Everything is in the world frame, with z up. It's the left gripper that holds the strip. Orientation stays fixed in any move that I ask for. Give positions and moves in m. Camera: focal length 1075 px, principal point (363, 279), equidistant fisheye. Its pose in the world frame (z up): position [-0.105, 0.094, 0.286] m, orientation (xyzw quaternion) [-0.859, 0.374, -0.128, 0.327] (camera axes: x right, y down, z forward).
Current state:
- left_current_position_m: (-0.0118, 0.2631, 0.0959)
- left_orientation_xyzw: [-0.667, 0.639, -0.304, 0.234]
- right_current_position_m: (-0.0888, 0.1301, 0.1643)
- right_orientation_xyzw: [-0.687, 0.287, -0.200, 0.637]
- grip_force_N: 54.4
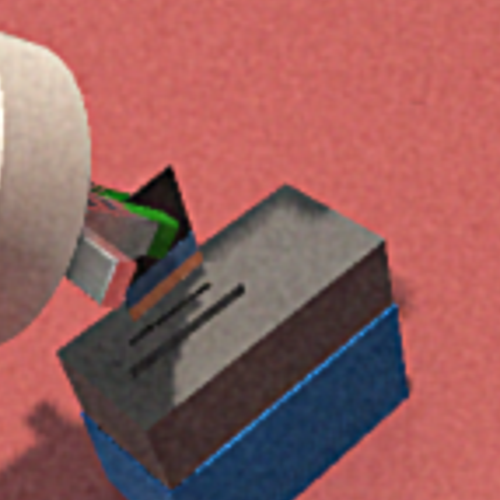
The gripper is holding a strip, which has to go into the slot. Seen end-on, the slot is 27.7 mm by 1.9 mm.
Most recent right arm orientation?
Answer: [-0.687, 0.287, -0.200, 0.637]

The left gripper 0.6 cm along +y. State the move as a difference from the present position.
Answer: (0.0000, 0.0060, 0.0000)
